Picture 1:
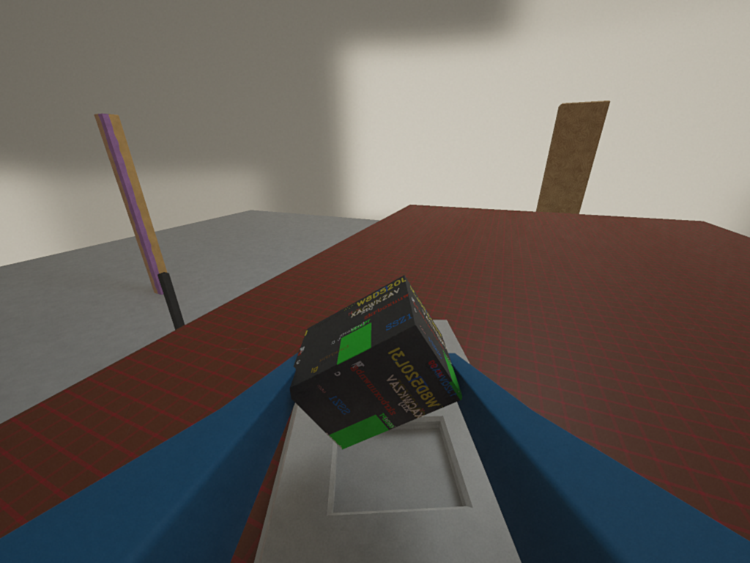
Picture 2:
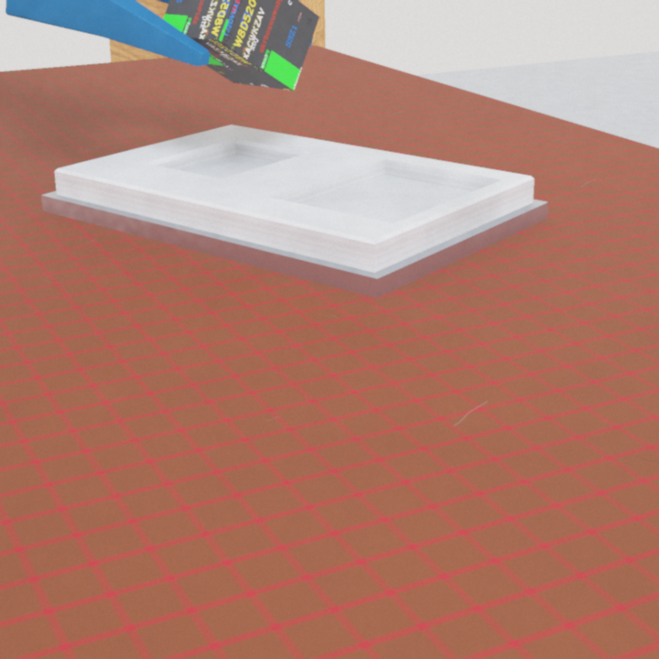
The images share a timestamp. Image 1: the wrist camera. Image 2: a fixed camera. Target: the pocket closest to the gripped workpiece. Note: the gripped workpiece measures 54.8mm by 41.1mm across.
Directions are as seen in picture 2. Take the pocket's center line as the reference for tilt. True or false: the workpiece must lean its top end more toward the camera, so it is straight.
True
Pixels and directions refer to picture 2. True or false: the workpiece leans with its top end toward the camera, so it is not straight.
False
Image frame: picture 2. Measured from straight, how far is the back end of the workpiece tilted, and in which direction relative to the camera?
24°, away from the camera
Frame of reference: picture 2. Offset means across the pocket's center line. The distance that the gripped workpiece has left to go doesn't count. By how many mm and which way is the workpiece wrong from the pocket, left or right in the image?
1.0 mm right
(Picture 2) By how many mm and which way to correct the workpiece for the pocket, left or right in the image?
1.0 mm left
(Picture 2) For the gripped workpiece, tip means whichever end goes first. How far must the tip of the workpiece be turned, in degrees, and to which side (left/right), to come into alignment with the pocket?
21 degrees, right
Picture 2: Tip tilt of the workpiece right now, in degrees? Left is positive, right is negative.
+21°
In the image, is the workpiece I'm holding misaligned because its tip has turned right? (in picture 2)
No
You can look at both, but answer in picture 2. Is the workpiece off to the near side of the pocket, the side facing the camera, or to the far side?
near
